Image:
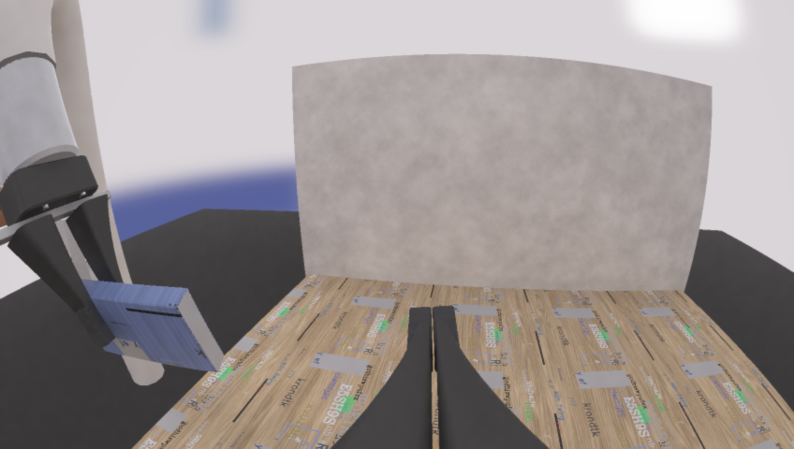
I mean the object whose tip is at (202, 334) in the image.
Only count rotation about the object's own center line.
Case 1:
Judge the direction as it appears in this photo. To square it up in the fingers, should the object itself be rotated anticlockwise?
no
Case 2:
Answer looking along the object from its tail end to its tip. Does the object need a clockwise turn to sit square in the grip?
no
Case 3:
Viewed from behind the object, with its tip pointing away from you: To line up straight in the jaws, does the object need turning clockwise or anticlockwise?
anticlockwise
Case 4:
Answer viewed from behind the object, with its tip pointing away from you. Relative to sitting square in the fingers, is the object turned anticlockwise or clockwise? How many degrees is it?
18° clockwise
